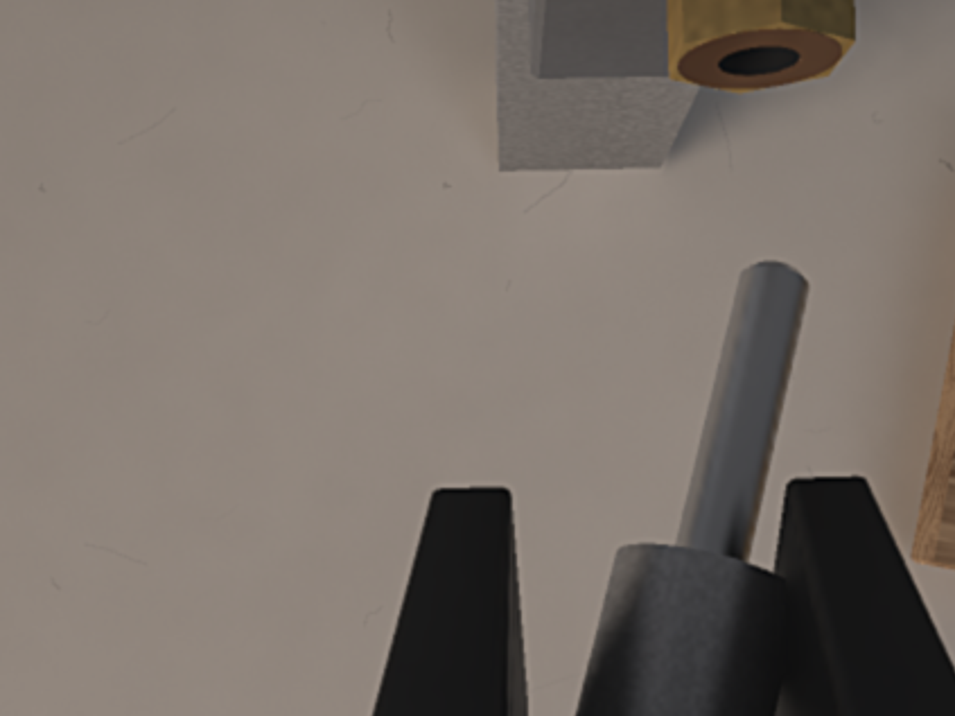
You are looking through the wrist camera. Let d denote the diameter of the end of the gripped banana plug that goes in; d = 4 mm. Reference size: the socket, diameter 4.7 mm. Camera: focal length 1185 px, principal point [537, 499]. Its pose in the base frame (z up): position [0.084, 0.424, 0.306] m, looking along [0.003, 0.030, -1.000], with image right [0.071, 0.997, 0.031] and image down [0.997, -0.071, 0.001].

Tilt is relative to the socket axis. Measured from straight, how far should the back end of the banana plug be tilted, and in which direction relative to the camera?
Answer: 18°, away from the camera

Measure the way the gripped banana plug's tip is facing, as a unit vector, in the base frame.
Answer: [-0.91, 0.33, -0.24]

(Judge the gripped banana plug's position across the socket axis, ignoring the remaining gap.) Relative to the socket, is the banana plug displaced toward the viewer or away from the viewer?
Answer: Toward the viewer

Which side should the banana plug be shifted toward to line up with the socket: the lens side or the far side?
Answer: the far side

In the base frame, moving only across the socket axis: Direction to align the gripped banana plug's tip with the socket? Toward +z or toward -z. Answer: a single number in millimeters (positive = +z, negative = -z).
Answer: -1

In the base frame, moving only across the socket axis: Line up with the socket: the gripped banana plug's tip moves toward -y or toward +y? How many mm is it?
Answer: 0 mm

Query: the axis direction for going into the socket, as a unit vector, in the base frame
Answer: [-1.00, 0.04, 0.00]

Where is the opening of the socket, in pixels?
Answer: [758, 60]

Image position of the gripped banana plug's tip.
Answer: [776, 273]

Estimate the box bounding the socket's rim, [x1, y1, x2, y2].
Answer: [717, 45, 800, 75]

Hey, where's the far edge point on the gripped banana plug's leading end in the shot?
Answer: [774, 284]

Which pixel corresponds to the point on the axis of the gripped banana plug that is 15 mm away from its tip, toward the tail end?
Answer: [719, 521]

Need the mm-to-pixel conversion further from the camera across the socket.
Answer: 6.2

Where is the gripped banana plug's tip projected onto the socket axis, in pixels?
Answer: [765, 276]

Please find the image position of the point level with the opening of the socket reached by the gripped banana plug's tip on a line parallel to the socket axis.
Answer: [770, 54]

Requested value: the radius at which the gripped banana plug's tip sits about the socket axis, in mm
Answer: 1
